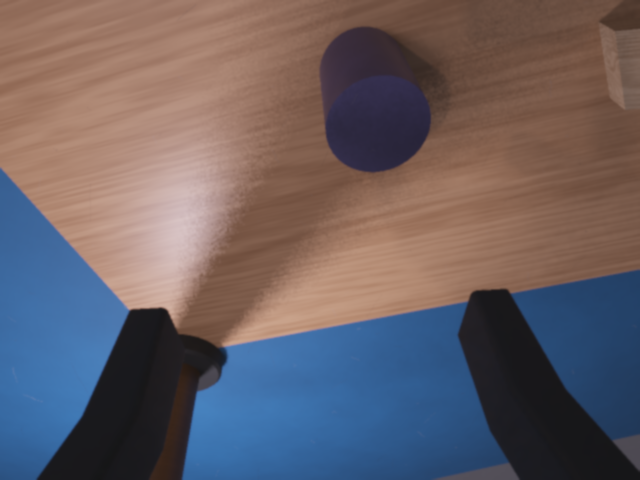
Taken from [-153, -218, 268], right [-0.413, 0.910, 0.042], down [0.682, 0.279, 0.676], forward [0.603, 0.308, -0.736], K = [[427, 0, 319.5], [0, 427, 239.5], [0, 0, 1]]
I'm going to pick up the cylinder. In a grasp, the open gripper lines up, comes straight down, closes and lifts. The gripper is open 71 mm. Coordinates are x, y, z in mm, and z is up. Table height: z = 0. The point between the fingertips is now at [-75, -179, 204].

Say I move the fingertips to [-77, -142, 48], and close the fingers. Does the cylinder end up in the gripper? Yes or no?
Yes

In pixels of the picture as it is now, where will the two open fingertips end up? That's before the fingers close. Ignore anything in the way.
[306, 102] and [437, 96]

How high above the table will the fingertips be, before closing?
48 mm

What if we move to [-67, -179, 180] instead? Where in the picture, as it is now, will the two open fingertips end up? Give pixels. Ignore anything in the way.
[189, 280] and [425, 267]

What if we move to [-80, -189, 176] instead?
[164, 231] and [415, 218]

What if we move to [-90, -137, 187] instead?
[350, 283] and [597, 270]

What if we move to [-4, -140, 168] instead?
[250, 373] and [412, 364]

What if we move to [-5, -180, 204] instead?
[132, 442] and [337, 430]

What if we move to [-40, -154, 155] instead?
[248, 291] and [425, 282]

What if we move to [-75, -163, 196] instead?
[243, 320] and [503, 306]
